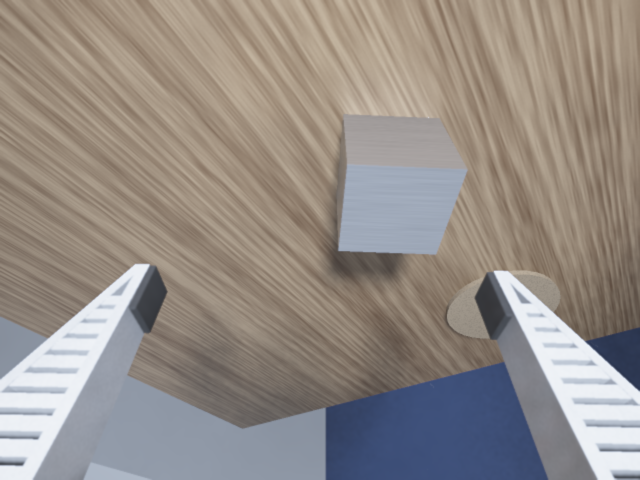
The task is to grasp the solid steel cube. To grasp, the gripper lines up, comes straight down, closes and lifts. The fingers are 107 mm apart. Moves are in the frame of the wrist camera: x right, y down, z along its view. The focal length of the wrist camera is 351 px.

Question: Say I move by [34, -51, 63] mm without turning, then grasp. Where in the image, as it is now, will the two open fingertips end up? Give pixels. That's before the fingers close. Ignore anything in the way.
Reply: [282, 166] and [490, 170]

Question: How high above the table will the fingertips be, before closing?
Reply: 23 mm

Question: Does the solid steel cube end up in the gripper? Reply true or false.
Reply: true
